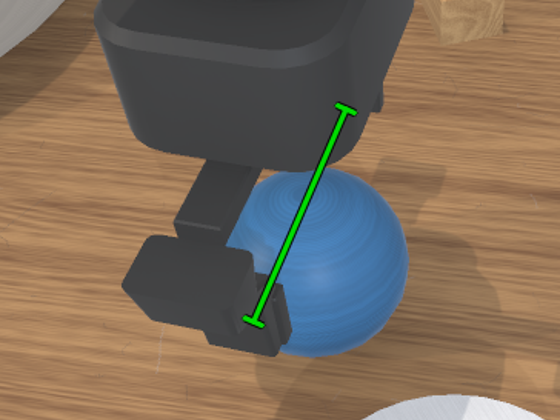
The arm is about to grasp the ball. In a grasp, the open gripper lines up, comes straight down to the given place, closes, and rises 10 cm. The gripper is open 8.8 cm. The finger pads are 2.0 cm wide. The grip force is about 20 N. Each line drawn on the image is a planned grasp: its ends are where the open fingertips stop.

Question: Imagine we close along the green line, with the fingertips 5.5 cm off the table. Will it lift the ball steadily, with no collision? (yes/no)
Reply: no
